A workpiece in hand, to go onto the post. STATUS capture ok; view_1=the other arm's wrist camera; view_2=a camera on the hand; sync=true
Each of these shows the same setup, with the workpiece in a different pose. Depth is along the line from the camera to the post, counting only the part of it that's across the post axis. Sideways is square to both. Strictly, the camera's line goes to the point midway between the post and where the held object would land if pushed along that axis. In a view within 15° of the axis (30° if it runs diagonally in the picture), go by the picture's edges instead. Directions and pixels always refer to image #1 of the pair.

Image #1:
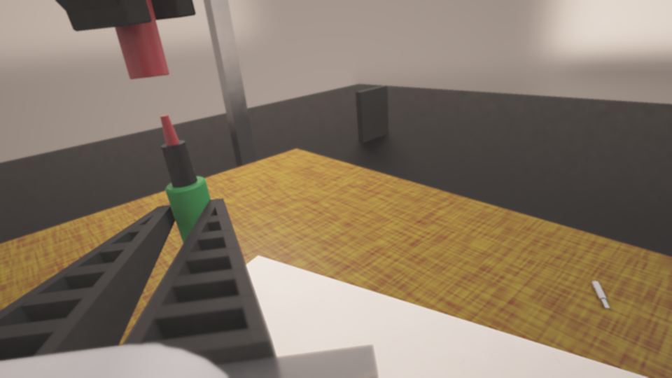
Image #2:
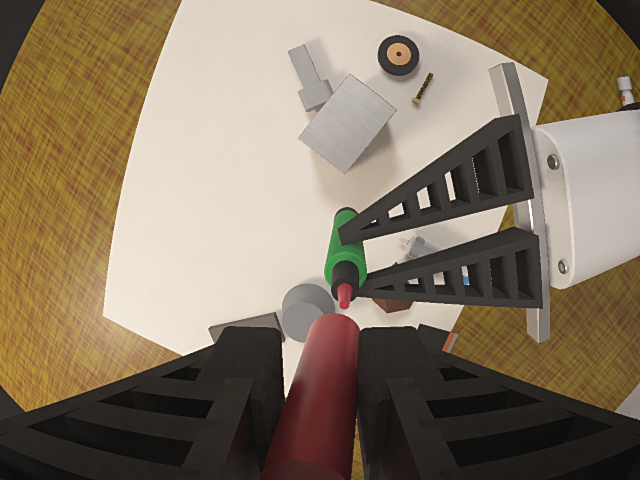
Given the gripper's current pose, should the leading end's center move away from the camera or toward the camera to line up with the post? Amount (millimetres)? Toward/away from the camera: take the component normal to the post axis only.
toward, 2.4 mm

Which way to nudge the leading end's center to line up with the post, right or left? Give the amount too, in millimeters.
right, 0.5 mm

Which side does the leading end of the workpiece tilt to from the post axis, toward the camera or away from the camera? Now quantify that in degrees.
toward, 2°
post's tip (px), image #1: (164, 115)
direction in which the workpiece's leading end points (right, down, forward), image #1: [0.11, 0.93, 0.34]

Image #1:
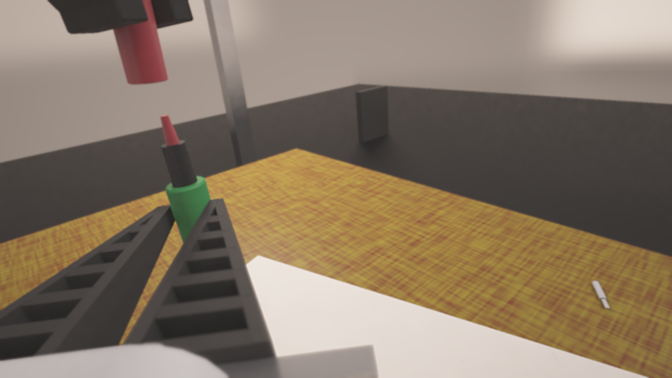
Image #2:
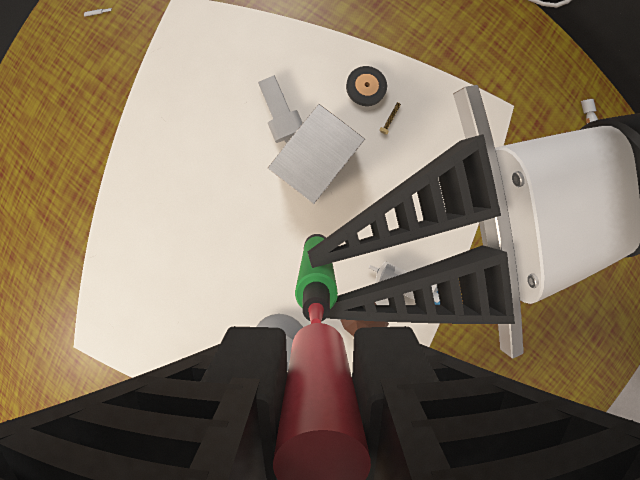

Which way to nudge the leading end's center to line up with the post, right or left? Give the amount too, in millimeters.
right, 1.3 mm

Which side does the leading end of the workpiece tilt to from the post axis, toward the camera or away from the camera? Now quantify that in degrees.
away, 3°
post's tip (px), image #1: (164, 115)
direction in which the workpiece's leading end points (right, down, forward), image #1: [0.04, 0.91, 0.42]

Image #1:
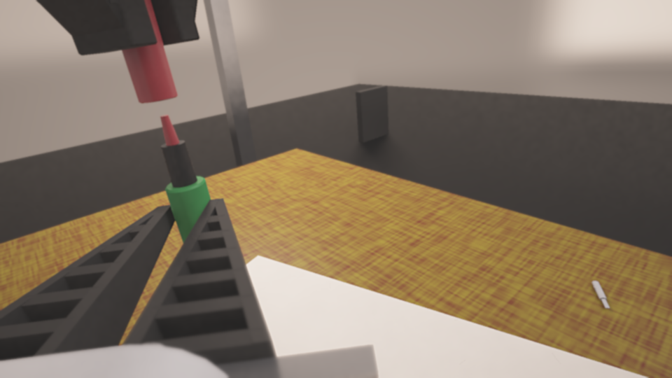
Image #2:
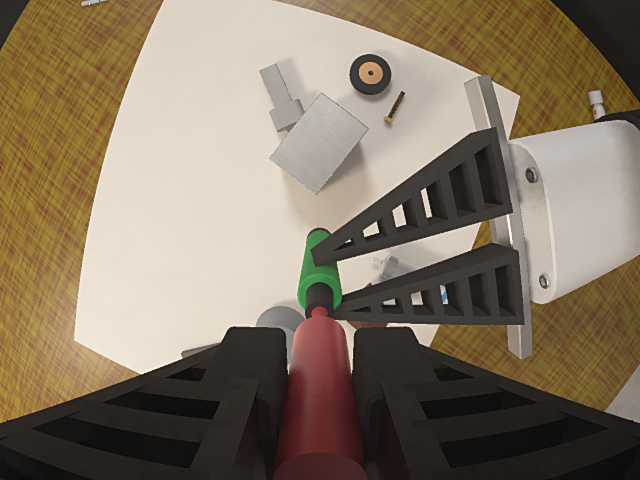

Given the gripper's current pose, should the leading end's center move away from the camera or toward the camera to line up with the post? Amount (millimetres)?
away, 0.1 mm

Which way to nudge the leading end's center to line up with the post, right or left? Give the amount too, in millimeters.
right, 0.1 mm

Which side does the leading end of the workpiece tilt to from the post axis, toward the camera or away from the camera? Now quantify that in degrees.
0°
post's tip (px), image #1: (164, 115)
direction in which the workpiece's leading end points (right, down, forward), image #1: [0.13, 0.91, 0.39]
